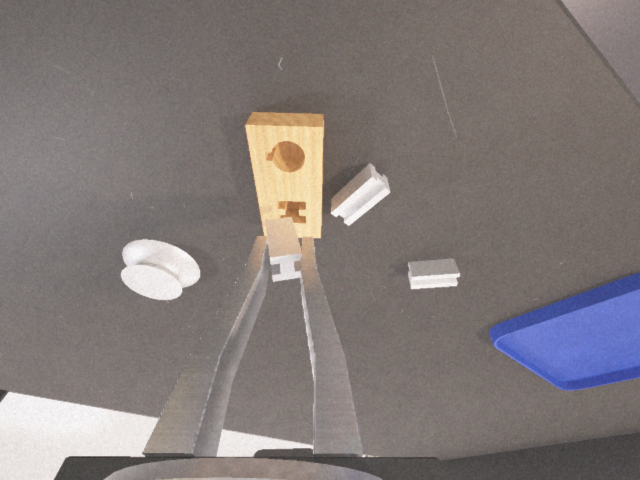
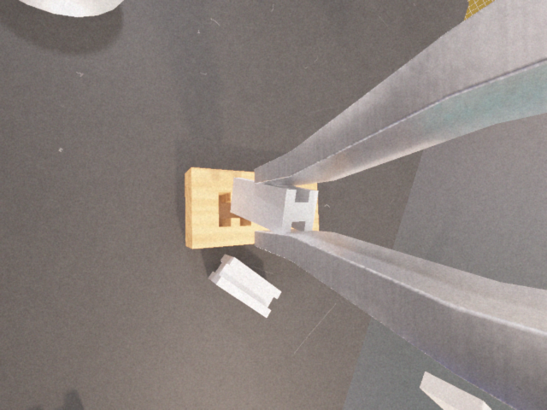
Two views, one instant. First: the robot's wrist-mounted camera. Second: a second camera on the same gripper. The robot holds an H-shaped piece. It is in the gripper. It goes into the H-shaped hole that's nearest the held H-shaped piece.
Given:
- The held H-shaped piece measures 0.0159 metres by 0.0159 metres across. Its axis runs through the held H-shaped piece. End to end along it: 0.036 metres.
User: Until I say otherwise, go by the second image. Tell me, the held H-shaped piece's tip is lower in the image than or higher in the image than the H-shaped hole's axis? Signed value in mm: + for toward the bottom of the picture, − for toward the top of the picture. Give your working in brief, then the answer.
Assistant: Tip at [246, 195], H-shaped hole at [235, 209]
Gap along the axis ≈ 16.3 mm
Pushed straight in, it lands at [234, 198]
Its miss has a component of 11.1 px toward the top of the picture
Scale that way ≈ 1.88 px/mm
Offset = 11.1 / 1.88 = 5.9 mm
=> -5.9

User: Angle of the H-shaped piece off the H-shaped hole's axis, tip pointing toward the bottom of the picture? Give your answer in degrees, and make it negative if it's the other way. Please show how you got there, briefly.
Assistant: Tip at [246, 195]
30 mm back along its center line: [289, 208]
If it were straight, that would be at [279, 187]
The difference has a component of 22.7 px toward the bottom of the picture
At about 2.67 px/mm, that's 22.7 / 2.67 = 8.5 mm
Its back end leans asin(8.5 / 30) = 16° that way, so its tip points toward the top of the picture
=> -16

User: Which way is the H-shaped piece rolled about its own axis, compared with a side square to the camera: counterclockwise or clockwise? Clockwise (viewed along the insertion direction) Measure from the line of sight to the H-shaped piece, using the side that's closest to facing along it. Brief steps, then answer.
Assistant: Across its tip, its midline runs from [245, 211] to [248, 178]
Square to the camera, that would run from [241, 211] to [251, 179]
So it's rolled about 13° counterclockwise
=> counterclockwise

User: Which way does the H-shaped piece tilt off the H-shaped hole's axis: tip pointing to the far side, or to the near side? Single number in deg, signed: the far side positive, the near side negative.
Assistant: -6

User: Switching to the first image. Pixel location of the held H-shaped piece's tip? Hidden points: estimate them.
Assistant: [279, 229]

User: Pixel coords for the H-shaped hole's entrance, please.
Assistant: [292, 212]

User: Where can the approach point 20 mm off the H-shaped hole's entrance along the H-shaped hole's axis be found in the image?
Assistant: [288, 233]

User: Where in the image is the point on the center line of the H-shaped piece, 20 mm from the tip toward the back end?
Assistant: [283, 248]

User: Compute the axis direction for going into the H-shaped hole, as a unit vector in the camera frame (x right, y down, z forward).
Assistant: [0.04, -0.70, 0.71]

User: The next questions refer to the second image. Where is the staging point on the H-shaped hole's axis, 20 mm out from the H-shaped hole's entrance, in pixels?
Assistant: [250, 207]

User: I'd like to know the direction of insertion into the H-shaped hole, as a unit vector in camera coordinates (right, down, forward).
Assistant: [-0.50, 0.06, 0.87]

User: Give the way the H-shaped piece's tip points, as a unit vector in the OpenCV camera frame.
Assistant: [-0.62, -0.20, 0.76]

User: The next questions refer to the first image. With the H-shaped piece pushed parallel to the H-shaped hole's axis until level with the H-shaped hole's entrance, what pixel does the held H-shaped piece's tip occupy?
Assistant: [282, 212]

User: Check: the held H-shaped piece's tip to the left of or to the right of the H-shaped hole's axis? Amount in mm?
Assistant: 5.8 mm left

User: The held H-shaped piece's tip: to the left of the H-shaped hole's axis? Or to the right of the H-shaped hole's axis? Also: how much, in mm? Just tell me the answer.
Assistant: 5.8 mm left
